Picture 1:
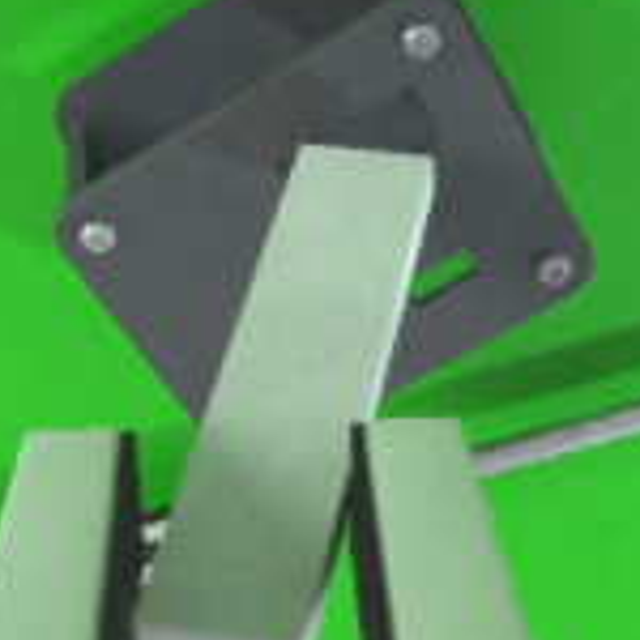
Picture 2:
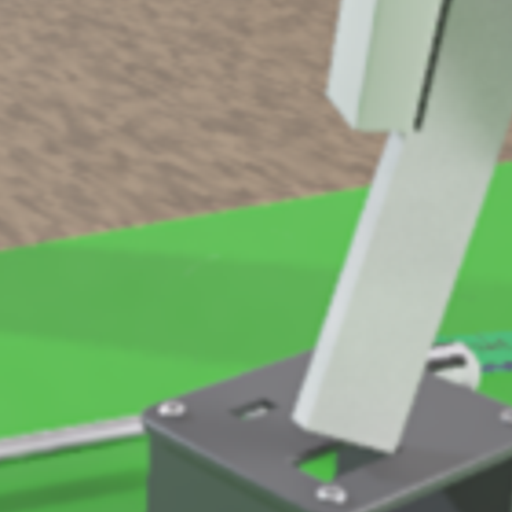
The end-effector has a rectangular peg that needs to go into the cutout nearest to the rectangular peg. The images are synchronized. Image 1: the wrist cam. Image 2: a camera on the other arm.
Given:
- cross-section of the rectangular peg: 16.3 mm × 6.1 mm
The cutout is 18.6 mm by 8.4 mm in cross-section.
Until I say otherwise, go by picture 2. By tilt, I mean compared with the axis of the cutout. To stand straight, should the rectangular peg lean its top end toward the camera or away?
toward
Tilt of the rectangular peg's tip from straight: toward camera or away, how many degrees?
Toward, 16°
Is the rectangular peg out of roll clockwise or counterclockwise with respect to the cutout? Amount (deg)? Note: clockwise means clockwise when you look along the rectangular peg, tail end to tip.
30° clockwise
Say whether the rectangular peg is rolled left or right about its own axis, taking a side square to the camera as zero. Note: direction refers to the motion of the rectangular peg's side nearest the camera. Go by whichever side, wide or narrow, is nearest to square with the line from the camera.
right
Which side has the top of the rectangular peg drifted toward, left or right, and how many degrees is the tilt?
Right, 13°
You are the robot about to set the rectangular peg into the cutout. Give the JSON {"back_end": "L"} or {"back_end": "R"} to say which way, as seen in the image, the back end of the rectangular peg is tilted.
{"back_end": "R"}
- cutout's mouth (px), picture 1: x=361, y=153
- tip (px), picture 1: x=367, y=171
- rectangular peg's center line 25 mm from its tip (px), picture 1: x=327, y=300
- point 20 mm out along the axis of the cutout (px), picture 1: x=384, y=228
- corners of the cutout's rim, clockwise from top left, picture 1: x=280, y=165, x=411, y=87, x=442, y=140, x=313, y=216
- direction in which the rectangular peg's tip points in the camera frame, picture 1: [0.22, -0.72, 0.65]
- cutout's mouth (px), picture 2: x=345, y=454
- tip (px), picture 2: x=343, y=435
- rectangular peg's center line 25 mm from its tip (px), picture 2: x=392, y=293
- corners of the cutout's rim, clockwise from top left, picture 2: x=288, y=460, x=363, y=430, x=401, y=448, x=325, y=479
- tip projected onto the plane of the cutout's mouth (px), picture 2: x=341, y=452
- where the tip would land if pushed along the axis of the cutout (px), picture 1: x=363, y=159
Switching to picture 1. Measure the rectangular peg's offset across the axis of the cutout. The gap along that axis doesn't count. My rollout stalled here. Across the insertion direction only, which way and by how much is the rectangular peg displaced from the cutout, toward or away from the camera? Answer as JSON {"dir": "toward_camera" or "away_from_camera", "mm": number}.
{"dir": "away_from_camera", "mm": 0.9}
